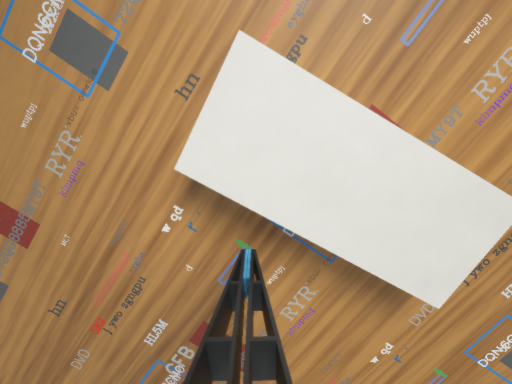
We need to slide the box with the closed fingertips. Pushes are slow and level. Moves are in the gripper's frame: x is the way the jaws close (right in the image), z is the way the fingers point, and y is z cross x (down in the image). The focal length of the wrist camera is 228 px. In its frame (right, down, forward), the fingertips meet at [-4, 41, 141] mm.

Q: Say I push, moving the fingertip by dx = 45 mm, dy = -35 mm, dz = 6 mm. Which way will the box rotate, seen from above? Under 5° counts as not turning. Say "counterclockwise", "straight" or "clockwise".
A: straight
